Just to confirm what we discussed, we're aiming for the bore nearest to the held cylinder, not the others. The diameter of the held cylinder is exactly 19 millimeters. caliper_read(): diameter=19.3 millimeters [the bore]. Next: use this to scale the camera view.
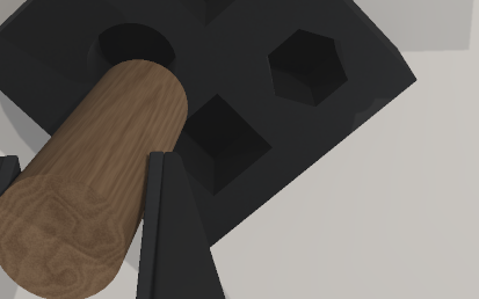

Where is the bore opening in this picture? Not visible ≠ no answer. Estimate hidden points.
(131, 65)
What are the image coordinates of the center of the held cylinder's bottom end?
(140, 105)
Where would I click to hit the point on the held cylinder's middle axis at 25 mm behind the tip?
(107, 158)
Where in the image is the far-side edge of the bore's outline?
(122, 105)
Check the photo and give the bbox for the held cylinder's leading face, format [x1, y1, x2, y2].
[94, 59, 187, 149]
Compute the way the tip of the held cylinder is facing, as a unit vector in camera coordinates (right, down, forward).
[0.13, -0.21, 0.97]
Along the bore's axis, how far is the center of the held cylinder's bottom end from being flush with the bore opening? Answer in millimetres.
12.1 mm
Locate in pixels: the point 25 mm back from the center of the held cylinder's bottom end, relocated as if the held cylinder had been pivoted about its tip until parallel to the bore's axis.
(126, 168)
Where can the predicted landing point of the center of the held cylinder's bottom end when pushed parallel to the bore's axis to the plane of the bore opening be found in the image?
(146, 81)
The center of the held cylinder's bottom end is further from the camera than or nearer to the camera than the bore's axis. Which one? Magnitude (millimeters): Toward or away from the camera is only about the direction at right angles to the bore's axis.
2.7 mm further
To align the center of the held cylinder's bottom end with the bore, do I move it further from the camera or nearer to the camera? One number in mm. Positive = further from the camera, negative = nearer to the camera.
-2.7
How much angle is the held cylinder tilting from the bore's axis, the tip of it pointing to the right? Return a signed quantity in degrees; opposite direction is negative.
8
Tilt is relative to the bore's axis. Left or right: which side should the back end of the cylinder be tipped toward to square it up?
Right
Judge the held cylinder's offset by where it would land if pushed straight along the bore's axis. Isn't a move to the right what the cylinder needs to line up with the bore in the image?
No
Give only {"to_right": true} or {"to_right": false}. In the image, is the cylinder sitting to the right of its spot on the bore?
{"to_right": true}
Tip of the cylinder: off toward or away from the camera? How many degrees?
Away, 2°
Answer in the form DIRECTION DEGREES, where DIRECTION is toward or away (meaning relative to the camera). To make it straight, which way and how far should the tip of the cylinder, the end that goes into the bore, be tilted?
toward 2
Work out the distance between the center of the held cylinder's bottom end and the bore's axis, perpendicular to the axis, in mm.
4.6
